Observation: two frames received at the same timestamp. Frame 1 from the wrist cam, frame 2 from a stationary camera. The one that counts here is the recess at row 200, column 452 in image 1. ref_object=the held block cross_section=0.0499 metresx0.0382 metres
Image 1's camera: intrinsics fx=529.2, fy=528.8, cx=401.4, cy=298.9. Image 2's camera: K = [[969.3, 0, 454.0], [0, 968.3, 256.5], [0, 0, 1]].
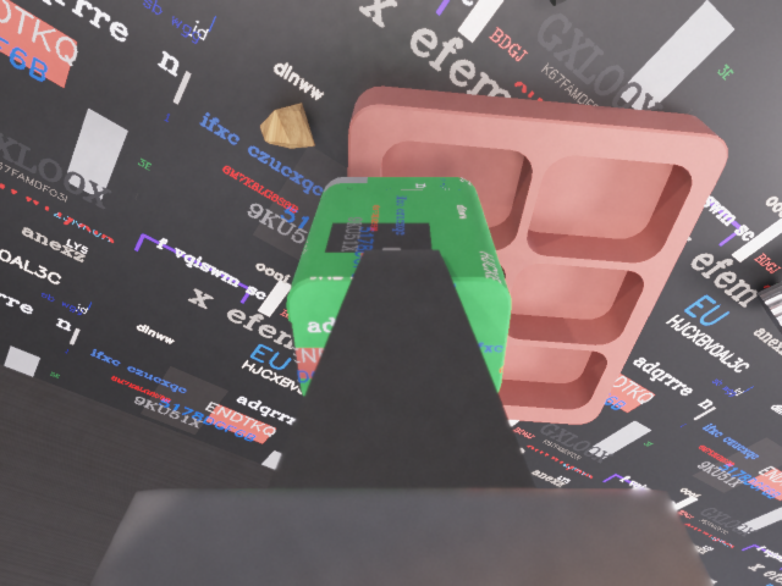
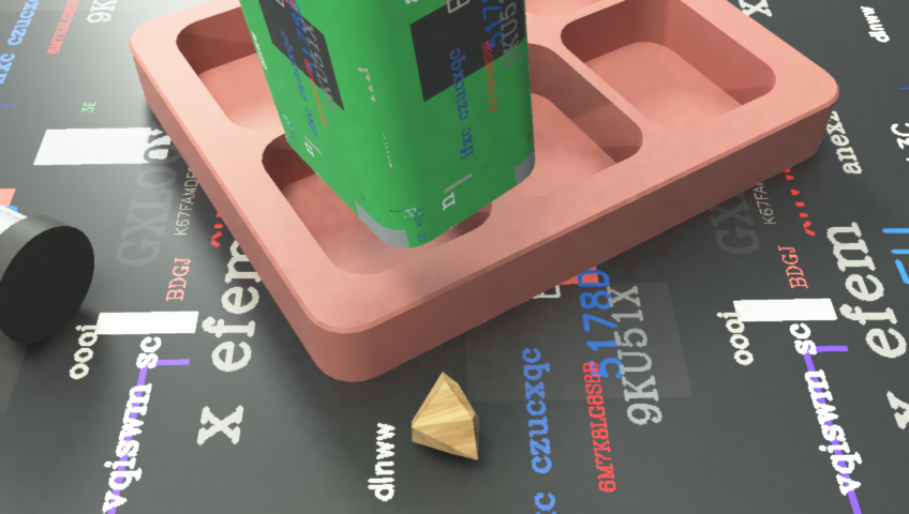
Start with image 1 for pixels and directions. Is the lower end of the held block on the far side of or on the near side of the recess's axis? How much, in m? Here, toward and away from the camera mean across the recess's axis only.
near side, 0.003 m
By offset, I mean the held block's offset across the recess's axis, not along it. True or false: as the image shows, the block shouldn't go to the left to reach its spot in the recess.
True
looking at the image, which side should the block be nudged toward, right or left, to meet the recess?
right
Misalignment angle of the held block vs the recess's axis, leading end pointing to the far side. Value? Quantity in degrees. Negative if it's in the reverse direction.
+7
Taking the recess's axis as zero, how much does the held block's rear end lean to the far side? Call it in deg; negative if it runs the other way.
-7
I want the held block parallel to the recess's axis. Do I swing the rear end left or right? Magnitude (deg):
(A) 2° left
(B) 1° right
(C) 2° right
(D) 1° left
A
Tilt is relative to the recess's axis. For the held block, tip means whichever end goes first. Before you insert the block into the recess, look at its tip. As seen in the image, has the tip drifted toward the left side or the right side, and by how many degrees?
The left side, 2 degrees
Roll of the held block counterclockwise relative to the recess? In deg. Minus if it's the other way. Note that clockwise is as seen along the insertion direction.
+5
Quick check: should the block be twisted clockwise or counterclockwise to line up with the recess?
clockwise
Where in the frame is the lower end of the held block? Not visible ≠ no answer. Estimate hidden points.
(400, 231)
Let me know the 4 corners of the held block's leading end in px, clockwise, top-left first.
(323, 178), (476, 178), (468, 278), (331, 278)
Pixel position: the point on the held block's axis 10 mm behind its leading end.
(399, 244)
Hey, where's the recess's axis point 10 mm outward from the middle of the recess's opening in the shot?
(453, 213)
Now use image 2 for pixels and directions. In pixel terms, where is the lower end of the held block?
(407, 148)
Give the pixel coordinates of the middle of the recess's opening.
(374, 179)
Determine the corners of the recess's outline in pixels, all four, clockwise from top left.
(248, 147), (394, 90), (508, 213), (349, 287)
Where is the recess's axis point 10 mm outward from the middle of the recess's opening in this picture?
(371, 149)
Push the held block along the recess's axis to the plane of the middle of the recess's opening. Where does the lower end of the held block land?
(411, 227)
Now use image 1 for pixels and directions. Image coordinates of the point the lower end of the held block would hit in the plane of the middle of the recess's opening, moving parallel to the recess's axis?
(401, 194)
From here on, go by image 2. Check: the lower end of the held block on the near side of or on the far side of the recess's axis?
near side
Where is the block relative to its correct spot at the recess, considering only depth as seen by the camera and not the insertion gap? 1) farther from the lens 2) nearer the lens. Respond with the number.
2
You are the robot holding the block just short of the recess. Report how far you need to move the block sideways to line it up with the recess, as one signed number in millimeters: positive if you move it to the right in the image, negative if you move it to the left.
-8 mm
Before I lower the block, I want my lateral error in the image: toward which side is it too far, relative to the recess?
The right.
